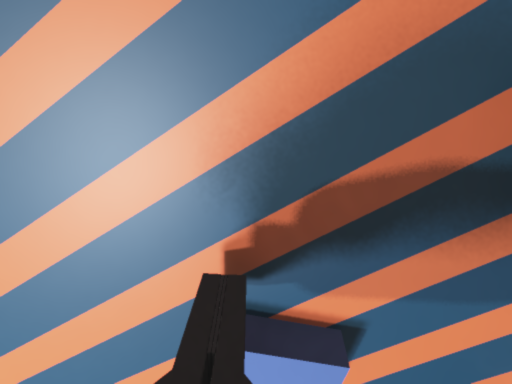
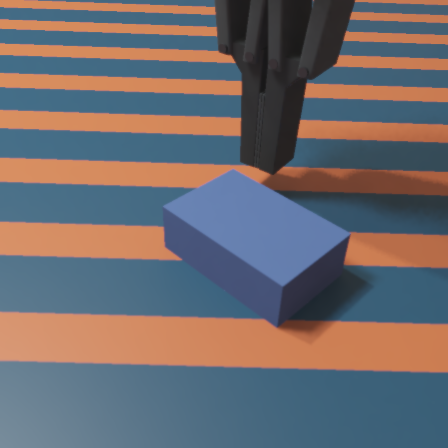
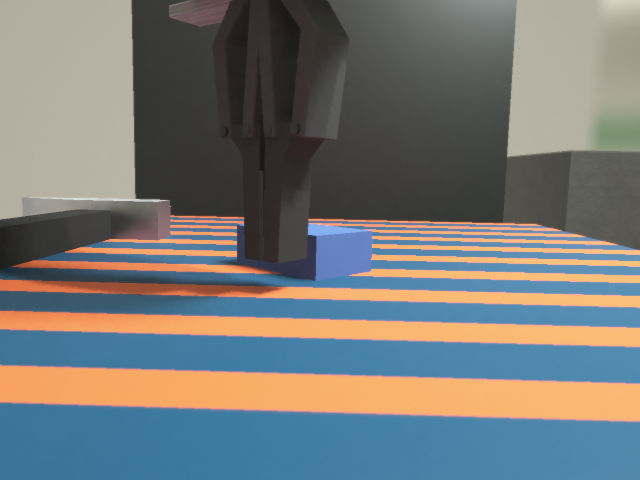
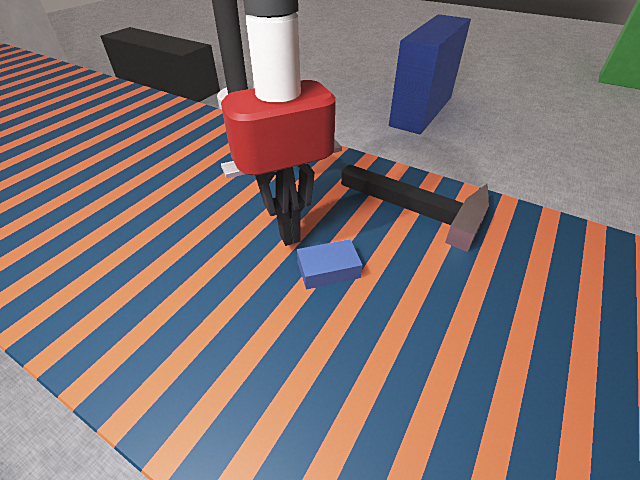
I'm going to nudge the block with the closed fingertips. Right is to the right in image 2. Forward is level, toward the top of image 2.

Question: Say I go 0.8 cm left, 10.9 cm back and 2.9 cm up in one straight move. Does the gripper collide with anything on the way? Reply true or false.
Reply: true
